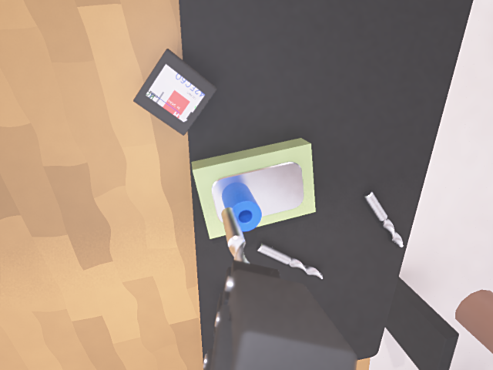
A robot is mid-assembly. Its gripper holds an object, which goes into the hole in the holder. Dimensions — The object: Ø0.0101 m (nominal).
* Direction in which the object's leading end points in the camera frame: [-0.19, -0.38, 0.91]
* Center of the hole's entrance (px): (245,216)
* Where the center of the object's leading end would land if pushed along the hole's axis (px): (228,213)
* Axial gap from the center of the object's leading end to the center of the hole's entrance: 0.2 mm
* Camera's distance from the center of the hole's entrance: 20.6 cm
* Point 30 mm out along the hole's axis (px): (255,239)

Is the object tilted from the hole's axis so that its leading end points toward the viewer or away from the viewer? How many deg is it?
1° away

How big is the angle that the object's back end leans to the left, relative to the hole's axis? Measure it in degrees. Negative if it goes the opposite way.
1

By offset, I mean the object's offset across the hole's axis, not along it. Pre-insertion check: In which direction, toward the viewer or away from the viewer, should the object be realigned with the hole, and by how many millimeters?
Away from the viewer, 8.2 mm

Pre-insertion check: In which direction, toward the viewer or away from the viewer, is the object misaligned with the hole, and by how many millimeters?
Toward the viewer, 8.2 mm
